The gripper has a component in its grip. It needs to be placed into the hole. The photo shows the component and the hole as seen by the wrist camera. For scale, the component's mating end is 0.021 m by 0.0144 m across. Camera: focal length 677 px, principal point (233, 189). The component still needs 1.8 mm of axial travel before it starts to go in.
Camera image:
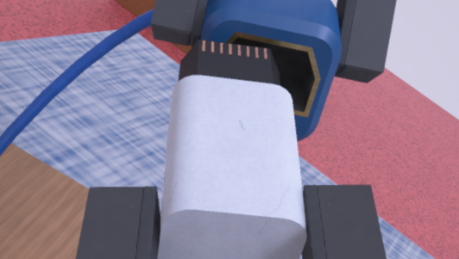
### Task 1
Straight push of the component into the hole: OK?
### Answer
No. Tilt the component's rear end 4° left and 5° toward the camera, pivoting on its leading end. Twist it 2° clockwise, as seen from its rear end. Shift the component 7.6 mm right and 0.8 mm away from the camera. Then slide it straight in.
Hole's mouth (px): (264, 74)
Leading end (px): (229, 72)
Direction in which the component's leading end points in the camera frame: [-0.01, -0.72, 0.70]
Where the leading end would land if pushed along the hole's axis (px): (229, 67)
